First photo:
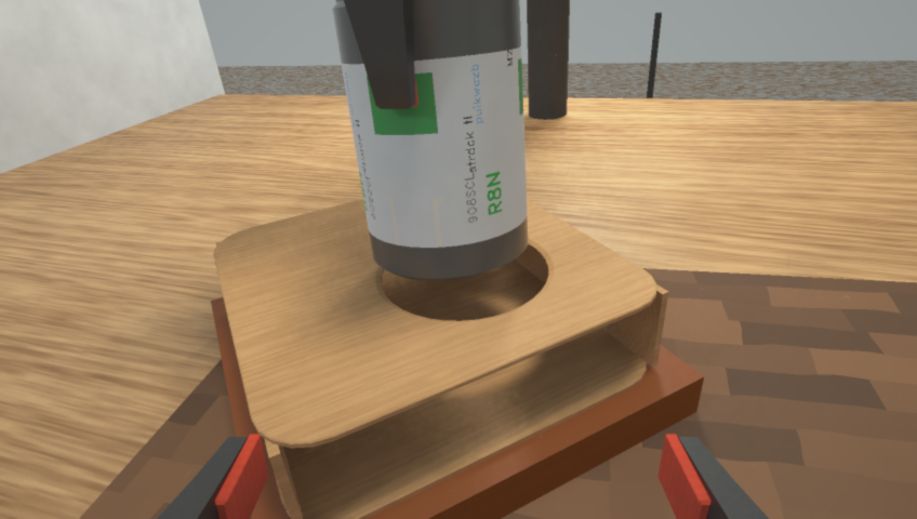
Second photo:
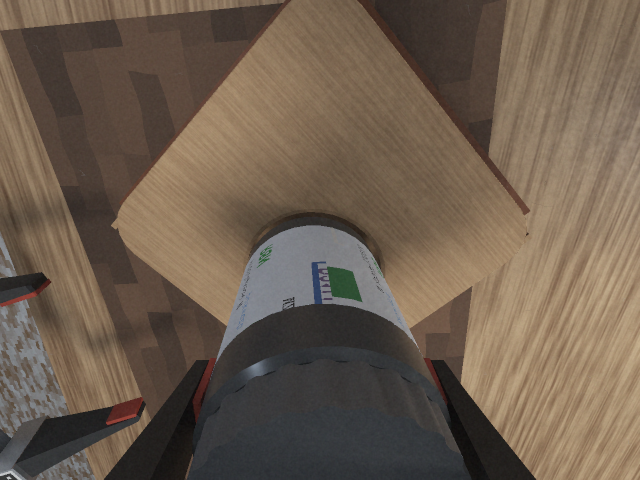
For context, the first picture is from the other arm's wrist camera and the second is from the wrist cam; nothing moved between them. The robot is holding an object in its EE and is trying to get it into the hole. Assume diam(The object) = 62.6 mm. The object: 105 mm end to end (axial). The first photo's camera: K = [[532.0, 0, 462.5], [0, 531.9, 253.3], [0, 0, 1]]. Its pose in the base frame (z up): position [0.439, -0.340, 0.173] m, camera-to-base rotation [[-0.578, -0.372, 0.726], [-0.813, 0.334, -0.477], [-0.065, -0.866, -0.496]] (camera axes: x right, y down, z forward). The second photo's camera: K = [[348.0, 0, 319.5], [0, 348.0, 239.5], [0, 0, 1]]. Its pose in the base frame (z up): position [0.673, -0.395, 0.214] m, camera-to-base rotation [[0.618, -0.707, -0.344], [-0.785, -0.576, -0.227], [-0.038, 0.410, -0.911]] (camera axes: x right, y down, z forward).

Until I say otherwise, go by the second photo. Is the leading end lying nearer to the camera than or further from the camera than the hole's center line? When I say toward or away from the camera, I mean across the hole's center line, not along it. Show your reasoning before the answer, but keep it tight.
The second photo: leading end at (311, 277), hole at (313, 276)
The first photo: leading end at (450, 248), hole at (464, 268)
Let g be the gap along the axis, d the offset away from the second photo's camera, and s the offset to the right in the second photo
s ≈ -1.1 mm
In the second photo it looks 0.6 mm out along the axis: 0.5 g + 0.86 d + 0.01 s = 0.6
In the first photo it looks 8.5 mm out along the axis: 0.85 g - 0.22 d + 0.47 s = 8.5
Solving: g = 9.4 mm, d = -4.7 mm
So: Nearer
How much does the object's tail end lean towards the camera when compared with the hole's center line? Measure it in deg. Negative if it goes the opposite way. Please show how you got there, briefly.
Leading end at (311, 277)
50 mm back along its center line: (316, 343)
If it were straight, that would be at (302, 348)
The difference has a component of 6.2 px nearer to the camera
At about 2.23 px/mm, that's 6.2 / 2.23 = 2.8 mm
Its tail end leans asin(2.8 / 50) = 3° that way, so its leading end points further from the camera
So: +3
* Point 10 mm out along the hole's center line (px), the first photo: (462, 246)
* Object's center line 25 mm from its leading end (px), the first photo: (444, 188)
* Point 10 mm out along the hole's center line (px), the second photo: (312, 286)
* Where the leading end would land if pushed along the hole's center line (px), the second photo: (312, 267)
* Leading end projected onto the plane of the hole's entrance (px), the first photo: (452, 267)
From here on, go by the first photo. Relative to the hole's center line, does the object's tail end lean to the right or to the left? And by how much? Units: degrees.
1° left
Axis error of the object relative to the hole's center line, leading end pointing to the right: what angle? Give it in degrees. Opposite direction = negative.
+1
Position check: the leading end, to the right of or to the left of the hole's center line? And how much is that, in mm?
4.8 mm left
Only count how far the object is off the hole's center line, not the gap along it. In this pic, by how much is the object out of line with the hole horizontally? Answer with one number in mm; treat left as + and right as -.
+4.8 mm
